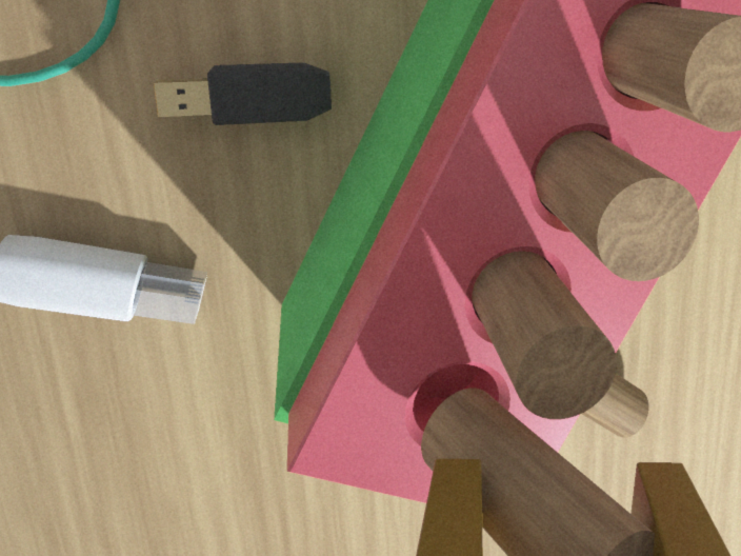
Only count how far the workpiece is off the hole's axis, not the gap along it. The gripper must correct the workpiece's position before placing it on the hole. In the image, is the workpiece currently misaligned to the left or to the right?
To the left
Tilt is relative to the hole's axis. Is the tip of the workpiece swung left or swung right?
It's swung left.
